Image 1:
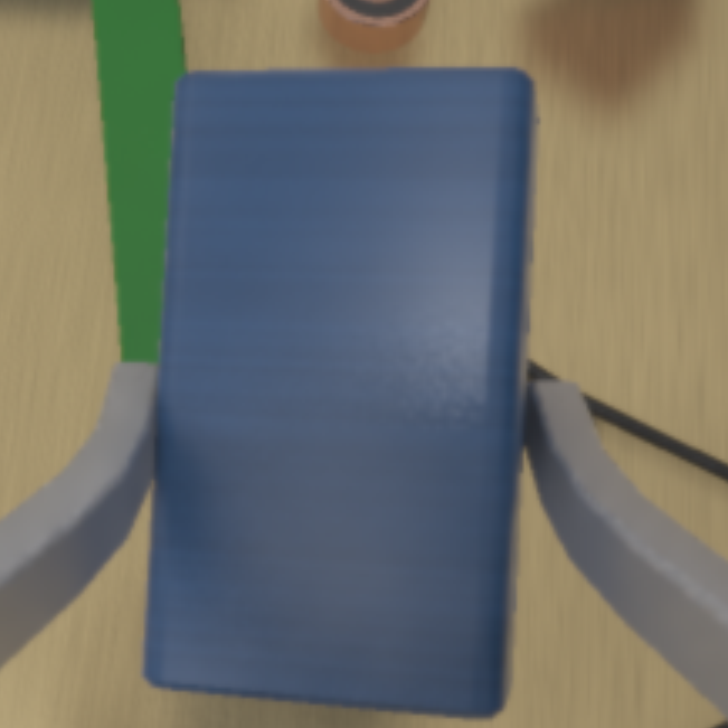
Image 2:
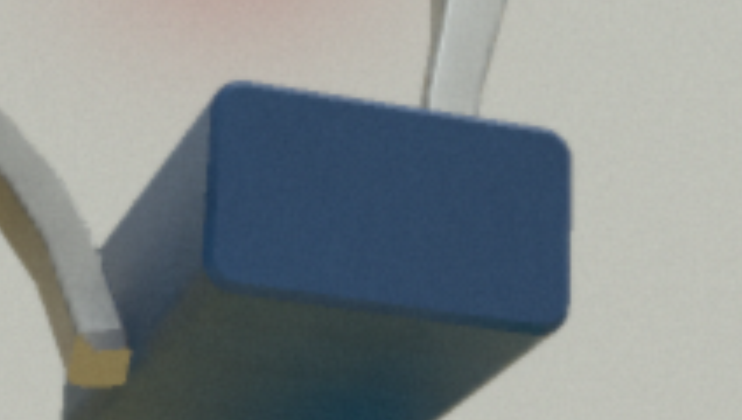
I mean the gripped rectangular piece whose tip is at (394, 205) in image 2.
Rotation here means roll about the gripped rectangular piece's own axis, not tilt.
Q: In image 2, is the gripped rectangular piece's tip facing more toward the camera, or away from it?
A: toward

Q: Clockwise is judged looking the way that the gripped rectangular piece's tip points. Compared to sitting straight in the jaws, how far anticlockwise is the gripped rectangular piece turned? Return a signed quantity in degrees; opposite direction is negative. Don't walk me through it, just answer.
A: 13

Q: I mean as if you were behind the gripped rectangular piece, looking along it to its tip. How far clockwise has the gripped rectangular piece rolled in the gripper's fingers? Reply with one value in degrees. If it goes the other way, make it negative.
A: -13

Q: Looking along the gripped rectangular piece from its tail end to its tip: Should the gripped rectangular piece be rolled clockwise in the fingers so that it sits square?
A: yes

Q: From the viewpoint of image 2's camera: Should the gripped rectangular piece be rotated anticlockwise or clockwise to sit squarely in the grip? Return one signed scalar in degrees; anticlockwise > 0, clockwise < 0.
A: 13
